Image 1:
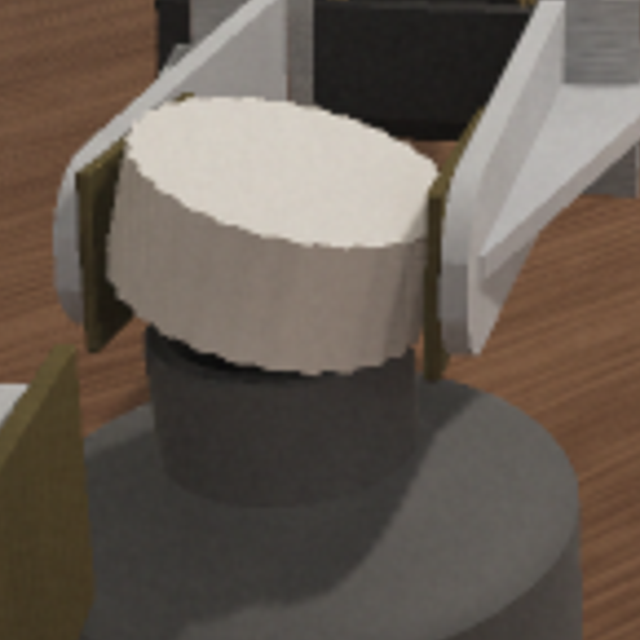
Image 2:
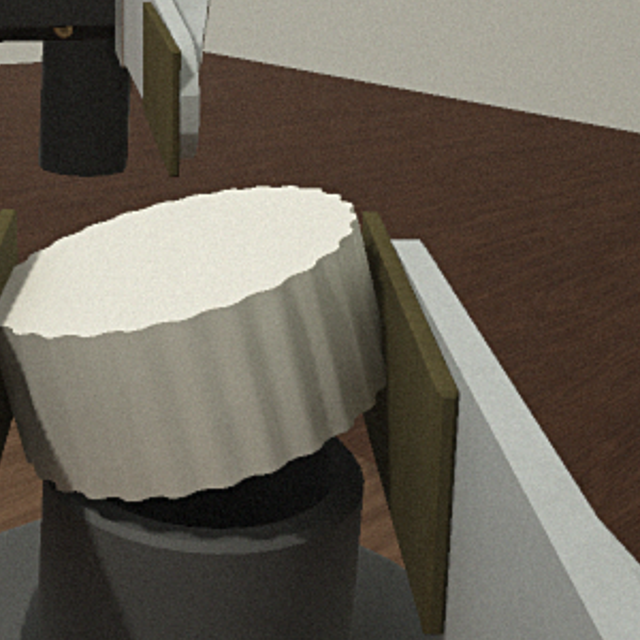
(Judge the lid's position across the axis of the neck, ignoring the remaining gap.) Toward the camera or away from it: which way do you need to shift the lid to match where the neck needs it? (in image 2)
Toward

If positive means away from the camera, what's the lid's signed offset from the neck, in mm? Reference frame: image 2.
+2.2 mm

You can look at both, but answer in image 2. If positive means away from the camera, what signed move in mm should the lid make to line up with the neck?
-2.2 mm

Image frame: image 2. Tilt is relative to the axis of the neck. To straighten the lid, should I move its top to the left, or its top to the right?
Top to the right

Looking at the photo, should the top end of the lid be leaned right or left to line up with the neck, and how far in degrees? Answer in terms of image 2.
Right, 17.1°

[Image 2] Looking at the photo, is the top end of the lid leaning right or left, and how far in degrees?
Left, 17.1°

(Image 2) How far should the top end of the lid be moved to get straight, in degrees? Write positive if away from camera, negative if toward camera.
+1.6°

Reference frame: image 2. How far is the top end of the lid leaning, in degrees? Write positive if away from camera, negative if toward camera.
-1.6°

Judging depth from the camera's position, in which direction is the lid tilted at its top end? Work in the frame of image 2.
Toward the camera's position
